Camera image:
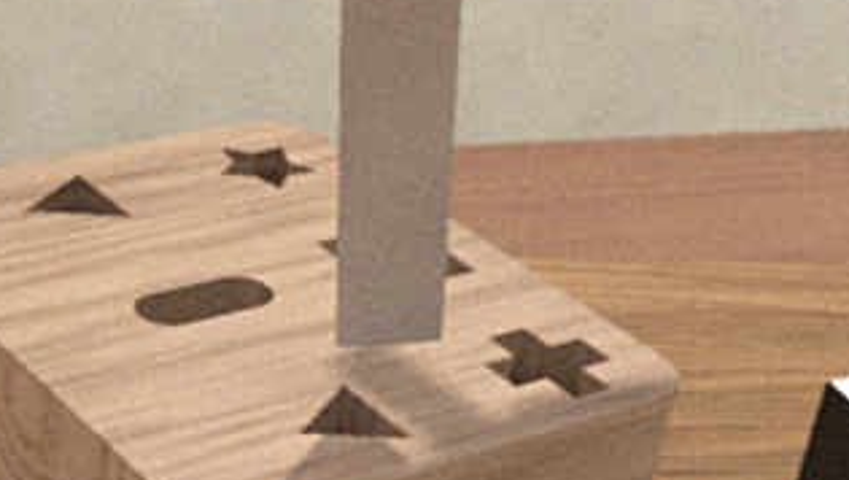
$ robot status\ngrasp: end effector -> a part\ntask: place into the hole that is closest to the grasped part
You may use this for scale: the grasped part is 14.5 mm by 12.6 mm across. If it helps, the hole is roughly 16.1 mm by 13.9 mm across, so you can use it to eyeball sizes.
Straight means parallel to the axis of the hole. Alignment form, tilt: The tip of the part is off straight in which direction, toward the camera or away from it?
The tip is off straight by 9° away from the camera.
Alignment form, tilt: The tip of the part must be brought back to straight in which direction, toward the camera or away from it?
The tip must be brought back 9° toward the camera.
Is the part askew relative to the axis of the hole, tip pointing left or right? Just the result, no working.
Right
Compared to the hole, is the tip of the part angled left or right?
Right.
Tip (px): (384, 330)
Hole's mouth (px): (352, 417)
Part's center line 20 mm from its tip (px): (389, 208)
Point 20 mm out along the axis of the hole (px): (371, 291)
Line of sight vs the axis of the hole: 59°
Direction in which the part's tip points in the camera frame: [0.01, 0.75, 0.66]
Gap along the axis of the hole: 13.3 mm
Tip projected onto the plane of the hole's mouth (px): (371, 413)
